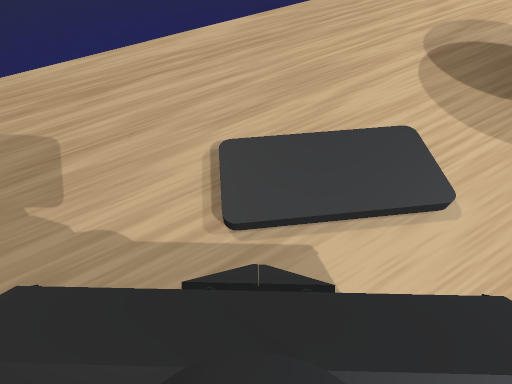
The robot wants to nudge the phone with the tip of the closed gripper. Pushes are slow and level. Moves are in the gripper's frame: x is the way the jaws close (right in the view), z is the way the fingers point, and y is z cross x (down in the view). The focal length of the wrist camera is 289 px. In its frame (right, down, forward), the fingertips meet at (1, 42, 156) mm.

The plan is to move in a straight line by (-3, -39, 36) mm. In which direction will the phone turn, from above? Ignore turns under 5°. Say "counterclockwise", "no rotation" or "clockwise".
clockwise

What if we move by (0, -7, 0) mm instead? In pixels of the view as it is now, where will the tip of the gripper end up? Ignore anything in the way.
(258, 256)

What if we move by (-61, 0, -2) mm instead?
(144, 268)
